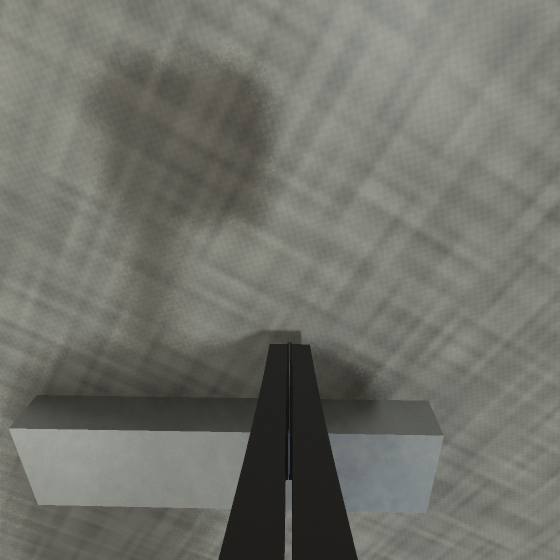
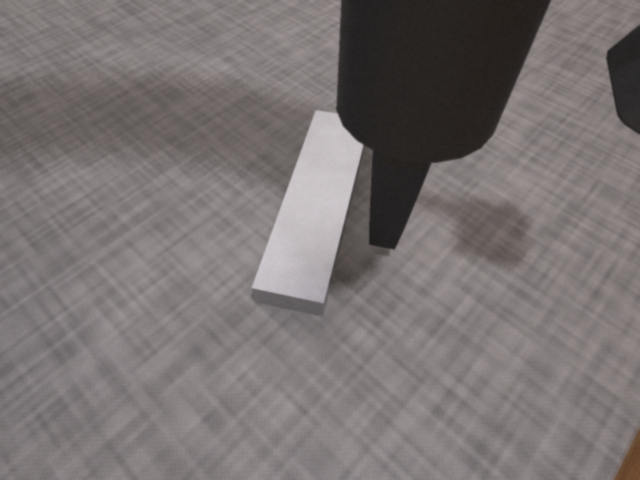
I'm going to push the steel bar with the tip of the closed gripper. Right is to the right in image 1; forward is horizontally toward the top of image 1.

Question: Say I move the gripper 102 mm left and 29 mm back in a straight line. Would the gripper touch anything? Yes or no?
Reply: Yes
